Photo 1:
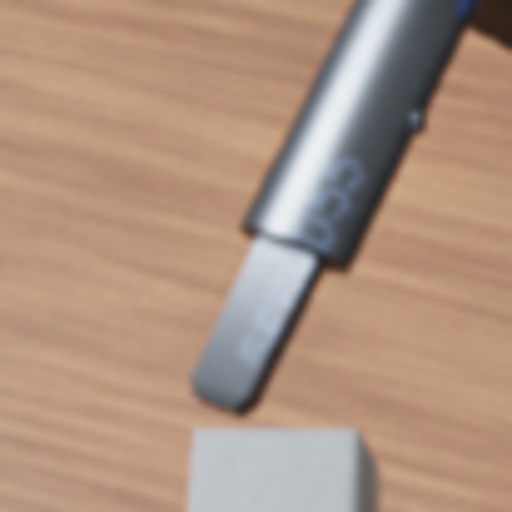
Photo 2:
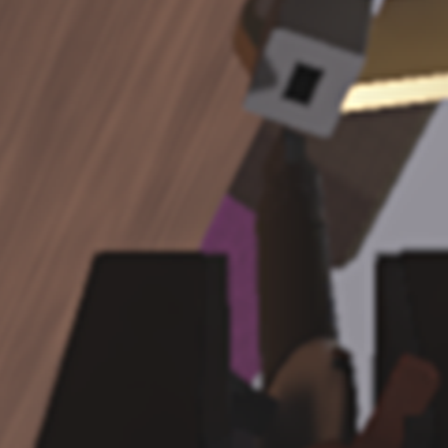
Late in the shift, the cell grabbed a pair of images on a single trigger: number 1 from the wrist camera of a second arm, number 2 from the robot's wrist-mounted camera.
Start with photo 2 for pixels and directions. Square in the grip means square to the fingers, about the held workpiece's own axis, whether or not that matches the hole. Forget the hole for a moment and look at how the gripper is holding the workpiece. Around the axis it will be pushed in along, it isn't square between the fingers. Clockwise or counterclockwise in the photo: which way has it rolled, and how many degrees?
clockwise, 26 degrees

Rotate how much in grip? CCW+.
+26°

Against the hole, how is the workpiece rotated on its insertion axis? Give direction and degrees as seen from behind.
Clockwise 8°

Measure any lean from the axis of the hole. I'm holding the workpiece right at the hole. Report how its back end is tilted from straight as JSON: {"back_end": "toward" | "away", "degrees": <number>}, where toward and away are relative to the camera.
{"back_end": "toward", "degrees": 22}

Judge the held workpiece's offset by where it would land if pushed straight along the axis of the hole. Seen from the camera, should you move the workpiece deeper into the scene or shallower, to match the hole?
Shallower

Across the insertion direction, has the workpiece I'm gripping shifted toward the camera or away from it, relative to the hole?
It has shifted away from the camera.

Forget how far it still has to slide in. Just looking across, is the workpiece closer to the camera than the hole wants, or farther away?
farther away

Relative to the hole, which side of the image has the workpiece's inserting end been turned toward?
Left

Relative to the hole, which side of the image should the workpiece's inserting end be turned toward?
Right

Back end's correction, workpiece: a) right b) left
b
